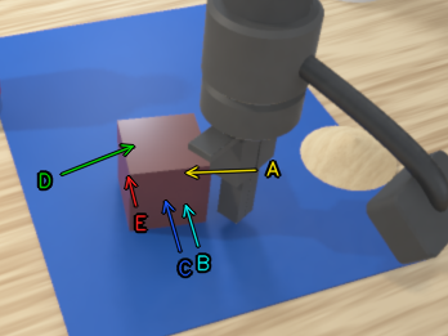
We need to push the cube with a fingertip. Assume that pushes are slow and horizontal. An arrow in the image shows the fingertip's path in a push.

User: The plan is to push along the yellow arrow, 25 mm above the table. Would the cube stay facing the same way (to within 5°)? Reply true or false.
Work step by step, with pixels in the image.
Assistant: The push goes from (255, 170) to (186, 172).
In the image, it goes mostly left.
The center of mass is at (162, 171).
The push's line passes through the center of mass.
Pushing left, through the center of mass, slides it with almost no turn.
Answer: true
